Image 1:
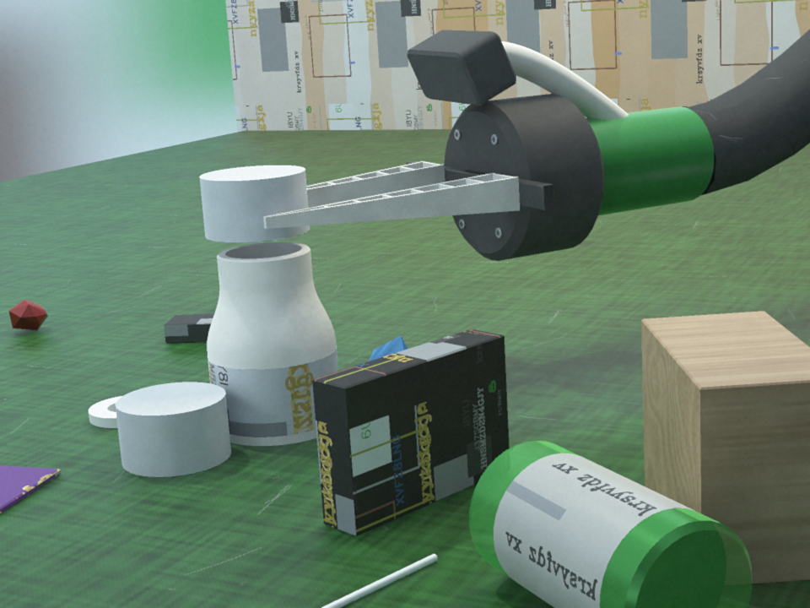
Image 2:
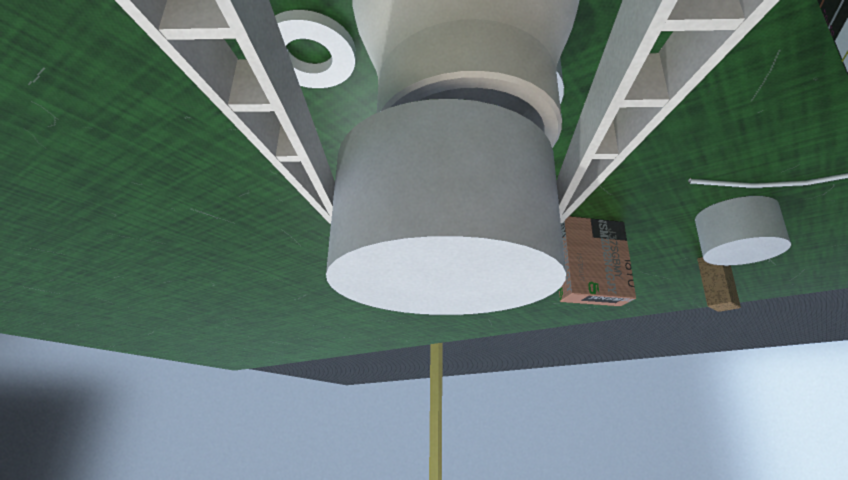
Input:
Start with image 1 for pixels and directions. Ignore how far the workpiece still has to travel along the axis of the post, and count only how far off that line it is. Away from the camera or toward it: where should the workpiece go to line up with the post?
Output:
Toward it
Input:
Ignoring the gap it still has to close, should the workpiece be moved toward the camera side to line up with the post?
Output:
Yes
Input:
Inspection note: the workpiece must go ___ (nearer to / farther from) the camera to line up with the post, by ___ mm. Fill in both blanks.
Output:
Nearer to, 4.7 mm
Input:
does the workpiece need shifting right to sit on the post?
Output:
yes
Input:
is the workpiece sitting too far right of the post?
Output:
no
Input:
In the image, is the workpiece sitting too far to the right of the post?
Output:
No
